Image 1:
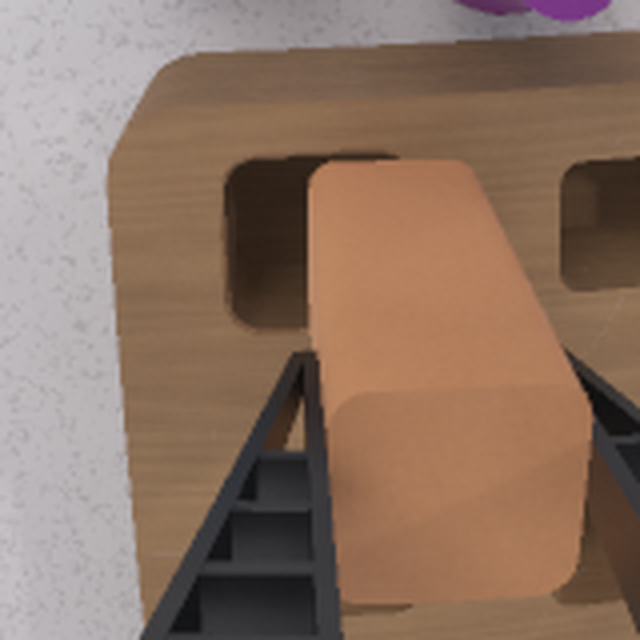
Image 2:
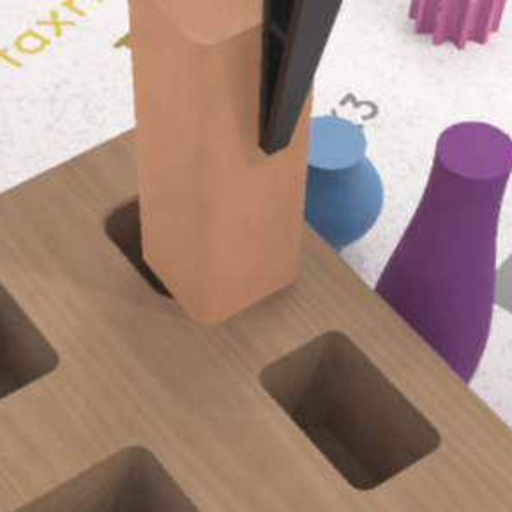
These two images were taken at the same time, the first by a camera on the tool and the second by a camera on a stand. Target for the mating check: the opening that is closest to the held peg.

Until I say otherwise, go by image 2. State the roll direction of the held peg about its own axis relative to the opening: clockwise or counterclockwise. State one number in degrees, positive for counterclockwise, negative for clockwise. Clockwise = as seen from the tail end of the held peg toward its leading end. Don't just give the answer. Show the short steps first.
Across its leading end, its midline runs from (167, 289) to (270, 235)
Matched to the opening, that would run from (169, 291) to (268, 233)
So it's rolled about 2° clockwise
Answer: -2
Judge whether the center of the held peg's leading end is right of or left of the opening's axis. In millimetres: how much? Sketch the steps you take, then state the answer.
Leading end at (219, 261), opening at (186, 231)
Gap along the axis ≈ 0.8 mm
Pushed straight in, it lands at (219, 264)
Its miss has a component of 35.1 px right
Scale that way ≈ 5.25 px/mm
Offset = 35.1 / 5.25 = 6.7 mm
Answer: 6.7 mm right
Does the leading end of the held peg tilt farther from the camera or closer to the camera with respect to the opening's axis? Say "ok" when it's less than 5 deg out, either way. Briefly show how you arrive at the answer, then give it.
If it were straight, the held peg would be seen about 40° from end-on
It's seen about 38° from end-on
Its tail end leans 40 - 38 = 2° closer to the camera, so its leading end points farther from the camera
Answer: ok
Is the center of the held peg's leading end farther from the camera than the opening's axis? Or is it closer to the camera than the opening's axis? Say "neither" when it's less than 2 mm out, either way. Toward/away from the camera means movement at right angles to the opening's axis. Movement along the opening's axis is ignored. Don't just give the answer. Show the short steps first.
Image 2: leading end at (219, 261), opening at (186, 231)
Image 1: leading end at (392, 239), opening at (318, 245)
Let g be the gap along the axis, d the offset away from image 2's camera, and s the offset to the right in image 2
s ≈ 6.7 mm
In image 2 it looks -5.4 mm out along the axis: 0.66 g + 0.75 d - 0.01 s = -5.4
In image 1 it looks 0.3 mm out along the axis: 0.31 g - 0.63 d - 0.71 s = 0.3
Solving: g = 0.7 mm, d = -7.7 mm
Answer: closer
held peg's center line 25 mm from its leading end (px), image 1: (410, 311)
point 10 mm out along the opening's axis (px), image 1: (321, 268)
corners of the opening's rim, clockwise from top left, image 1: (221, 160), (409, 152), (412, 325), (230, 333)
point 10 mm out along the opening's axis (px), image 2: (187, 196)
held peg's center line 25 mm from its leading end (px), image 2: (220, 172)
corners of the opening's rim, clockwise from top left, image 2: (94, 218), (201, 164), (279, 245), (169, 304)
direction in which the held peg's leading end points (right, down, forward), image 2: [0.05, 0.52, 0.85]
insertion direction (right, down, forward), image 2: [0.01, 0.55, 0.84]
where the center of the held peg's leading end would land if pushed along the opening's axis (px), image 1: (392, 238)
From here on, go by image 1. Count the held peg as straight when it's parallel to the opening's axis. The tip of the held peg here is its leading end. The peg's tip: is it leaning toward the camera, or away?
toward
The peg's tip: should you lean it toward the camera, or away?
away
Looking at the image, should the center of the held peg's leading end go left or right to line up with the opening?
left
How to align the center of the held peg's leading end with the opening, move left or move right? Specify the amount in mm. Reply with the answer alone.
10.1 mm left
